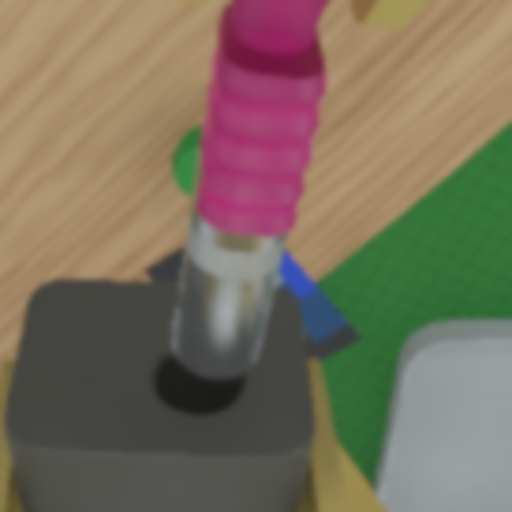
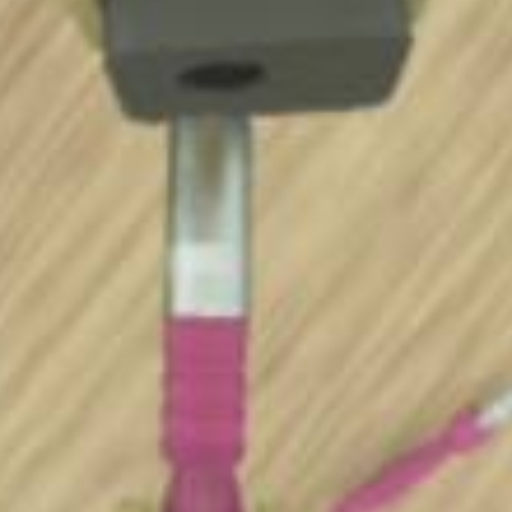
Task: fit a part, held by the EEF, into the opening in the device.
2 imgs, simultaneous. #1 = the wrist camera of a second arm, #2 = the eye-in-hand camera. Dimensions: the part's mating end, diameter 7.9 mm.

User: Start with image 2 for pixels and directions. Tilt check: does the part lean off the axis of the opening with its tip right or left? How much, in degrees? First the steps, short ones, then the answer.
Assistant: Tip at [210, 123]
30 mm back along its center line: [203, 451]
If it were straight, that would be at [232, 450]
The difference has a component of 29.2 px left
At about 11.3 px/mm, that's 29.2 / 11.3 = 2.6 mm
Its tail end leans asin(2.6 / 30) = 5° that way, so its tip points right
Answer: 5 deg right
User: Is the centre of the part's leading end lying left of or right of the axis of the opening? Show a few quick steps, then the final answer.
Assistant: Tip at [210, 123], opening at [222, 78]
Gap along the axis ≈ 4.4 mm
Pushed straight in, it lands at [207, 79]
Its miss has a component of 14.6 px left
Scale that way ≈ 10.61 px/mm
Offset = 14.6 / 10.61 = 1.4 mm
Answer: Left
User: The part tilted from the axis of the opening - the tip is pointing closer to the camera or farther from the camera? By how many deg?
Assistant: 1 deg closer
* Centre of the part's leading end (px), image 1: [215, 347]
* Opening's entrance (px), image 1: [198, 377]
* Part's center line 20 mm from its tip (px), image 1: [249, 165]
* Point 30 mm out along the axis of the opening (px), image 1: [211, 102]
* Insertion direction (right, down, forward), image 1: [-0.01, 0.86, 0.51]
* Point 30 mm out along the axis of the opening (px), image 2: [244, 400]
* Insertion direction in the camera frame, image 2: [-0.07, -0.97, 0.23]
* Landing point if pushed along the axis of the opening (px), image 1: [213, 379]
